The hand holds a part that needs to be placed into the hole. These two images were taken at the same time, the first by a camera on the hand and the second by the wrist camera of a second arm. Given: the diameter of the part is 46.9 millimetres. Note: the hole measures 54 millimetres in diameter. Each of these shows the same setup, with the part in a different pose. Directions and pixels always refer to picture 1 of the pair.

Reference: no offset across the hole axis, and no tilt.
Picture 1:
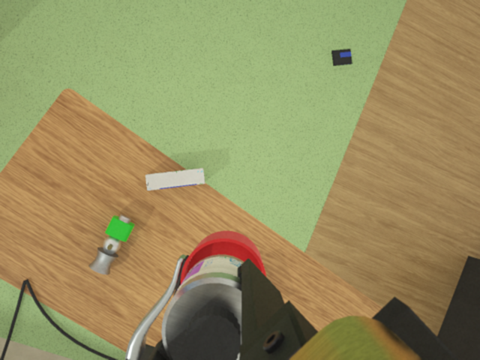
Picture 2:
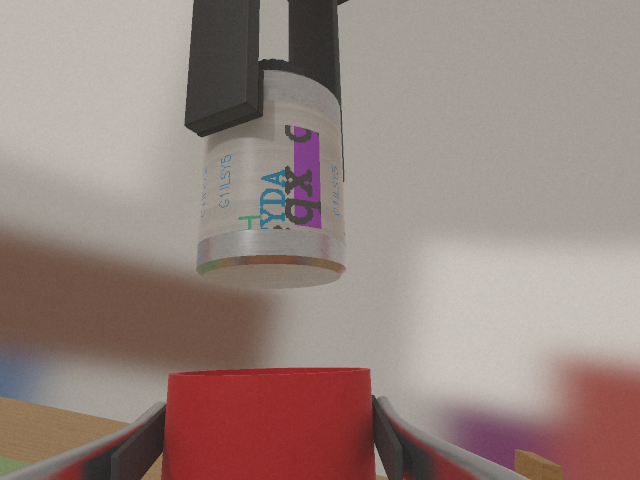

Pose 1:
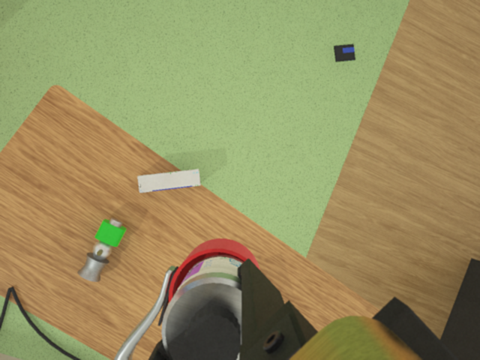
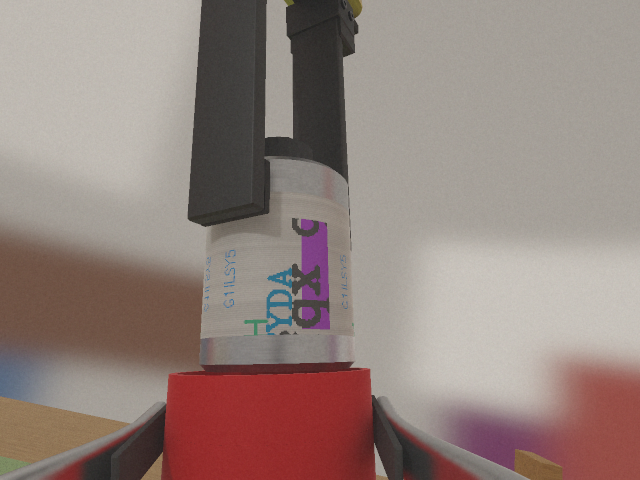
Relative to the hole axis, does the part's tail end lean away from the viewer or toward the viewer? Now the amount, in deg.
0 deg
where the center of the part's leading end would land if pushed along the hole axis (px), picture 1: (221, 293)
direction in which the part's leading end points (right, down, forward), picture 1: [0.00, 0.03, 1.00]

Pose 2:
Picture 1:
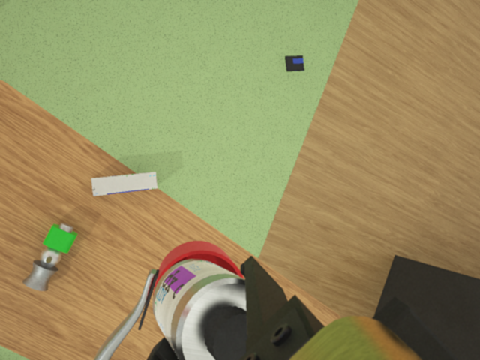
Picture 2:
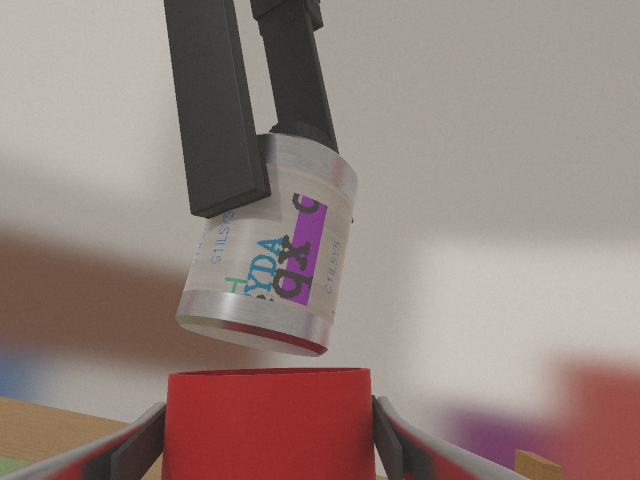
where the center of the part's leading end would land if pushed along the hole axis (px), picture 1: (191, 294)
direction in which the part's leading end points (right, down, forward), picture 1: [-0.39, 0.05, 0.92]
